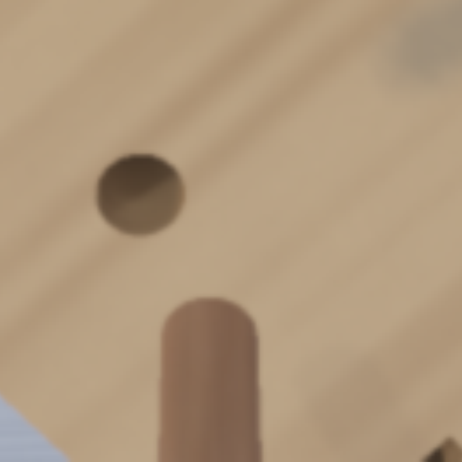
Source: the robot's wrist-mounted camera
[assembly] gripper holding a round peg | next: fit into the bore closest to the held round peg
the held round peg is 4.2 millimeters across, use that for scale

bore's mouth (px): (140, 194)
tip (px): (209, 337)
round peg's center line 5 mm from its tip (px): (209, 423)
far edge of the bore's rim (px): (142, 236)
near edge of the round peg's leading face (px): (207, 297)
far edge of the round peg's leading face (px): (211, 376)
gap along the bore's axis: 12 mm
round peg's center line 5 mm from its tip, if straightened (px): (215, 410)
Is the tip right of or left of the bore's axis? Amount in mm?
3 mm right
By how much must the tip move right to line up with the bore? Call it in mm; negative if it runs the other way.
-3
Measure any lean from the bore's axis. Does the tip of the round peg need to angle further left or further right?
Further left
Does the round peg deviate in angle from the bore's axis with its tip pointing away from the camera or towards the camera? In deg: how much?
6.8° towards
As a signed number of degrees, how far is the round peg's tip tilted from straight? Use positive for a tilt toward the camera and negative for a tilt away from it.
+6.8°
